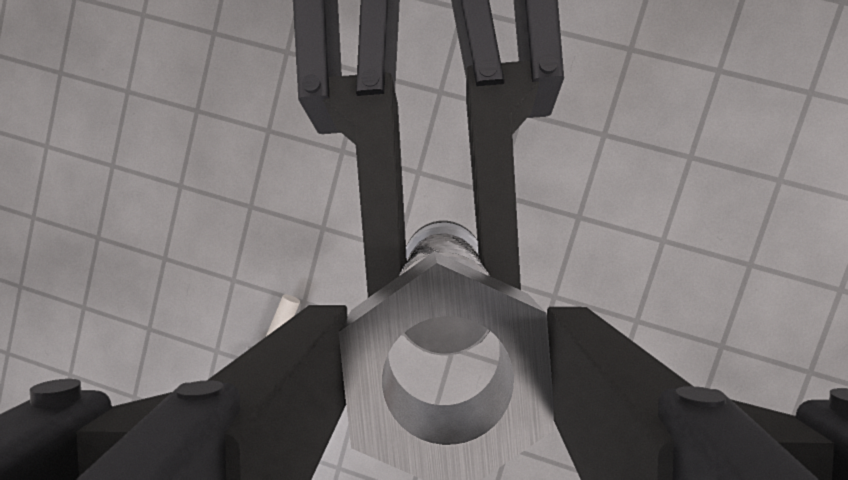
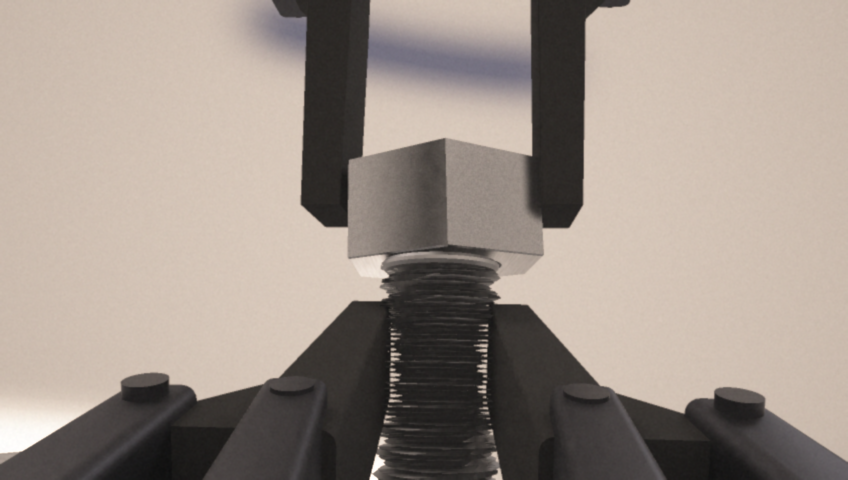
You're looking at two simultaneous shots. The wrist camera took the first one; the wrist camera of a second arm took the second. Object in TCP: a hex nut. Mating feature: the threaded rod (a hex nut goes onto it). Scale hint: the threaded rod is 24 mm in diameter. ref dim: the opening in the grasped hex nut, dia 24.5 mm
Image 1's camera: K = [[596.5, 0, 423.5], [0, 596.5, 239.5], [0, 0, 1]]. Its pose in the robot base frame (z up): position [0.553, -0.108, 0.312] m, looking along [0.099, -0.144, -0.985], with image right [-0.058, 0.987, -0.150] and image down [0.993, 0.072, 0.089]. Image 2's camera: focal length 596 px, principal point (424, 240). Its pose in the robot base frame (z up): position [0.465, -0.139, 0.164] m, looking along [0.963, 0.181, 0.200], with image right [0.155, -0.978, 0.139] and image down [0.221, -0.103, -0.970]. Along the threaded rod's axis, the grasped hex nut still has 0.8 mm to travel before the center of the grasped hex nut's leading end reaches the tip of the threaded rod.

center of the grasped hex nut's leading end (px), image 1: (443, 351)
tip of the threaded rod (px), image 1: (444, 305)
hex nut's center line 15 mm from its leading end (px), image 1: (446, 372)
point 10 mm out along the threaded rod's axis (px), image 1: (445, 314)
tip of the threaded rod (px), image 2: (439, 262)
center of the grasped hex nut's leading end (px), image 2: (444, 267)
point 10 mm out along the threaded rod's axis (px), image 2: (440, 213)
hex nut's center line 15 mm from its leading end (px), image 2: (442, 199)
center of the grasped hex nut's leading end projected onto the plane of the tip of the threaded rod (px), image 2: (444, 270)
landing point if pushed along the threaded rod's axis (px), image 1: (443, 350)

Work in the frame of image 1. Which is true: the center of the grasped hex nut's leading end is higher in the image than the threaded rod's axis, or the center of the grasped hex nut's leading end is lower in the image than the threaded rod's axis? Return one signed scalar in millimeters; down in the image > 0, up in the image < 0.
10.1

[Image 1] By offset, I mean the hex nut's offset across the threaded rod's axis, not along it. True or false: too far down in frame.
True

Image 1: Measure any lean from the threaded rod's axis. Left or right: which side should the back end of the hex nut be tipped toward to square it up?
Left

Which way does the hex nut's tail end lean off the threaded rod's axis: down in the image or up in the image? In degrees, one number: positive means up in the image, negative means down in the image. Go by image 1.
0

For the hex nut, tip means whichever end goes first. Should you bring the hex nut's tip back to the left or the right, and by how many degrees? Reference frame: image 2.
The left, 2°

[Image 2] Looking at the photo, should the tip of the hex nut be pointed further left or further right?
It should be pointed further left.
